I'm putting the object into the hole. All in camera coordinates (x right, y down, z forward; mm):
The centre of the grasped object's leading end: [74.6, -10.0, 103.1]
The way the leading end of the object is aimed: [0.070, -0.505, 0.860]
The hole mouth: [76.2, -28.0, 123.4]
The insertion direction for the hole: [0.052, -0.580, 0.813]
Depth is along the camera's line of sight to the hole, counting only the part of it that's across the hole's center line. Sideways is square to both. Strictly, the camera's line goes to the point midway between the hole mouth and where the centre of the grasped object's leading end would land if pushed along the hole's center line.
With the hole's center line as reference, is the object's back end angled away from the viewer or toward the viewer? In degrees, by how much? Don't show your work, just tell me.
toward, 4°
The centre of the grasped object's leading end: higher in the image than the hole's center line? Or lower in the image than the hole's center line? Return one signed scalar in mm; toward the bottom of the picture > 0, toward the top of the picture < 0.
2.4
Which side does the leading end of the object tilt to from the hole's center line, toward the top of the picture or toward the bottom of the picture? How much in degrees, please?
down, 4°
